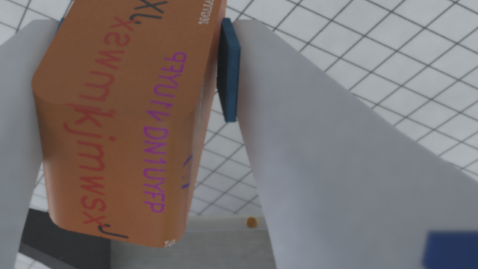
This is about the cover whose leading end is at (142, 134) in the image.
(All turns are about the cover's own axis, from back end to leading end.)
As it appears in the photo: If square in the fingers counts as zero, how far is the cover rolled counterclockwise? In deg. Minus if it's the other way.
-13
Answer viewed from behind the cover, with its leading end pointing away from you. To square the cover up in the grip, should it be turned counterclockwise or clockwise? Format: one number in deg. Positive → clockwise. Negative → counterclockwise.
-13
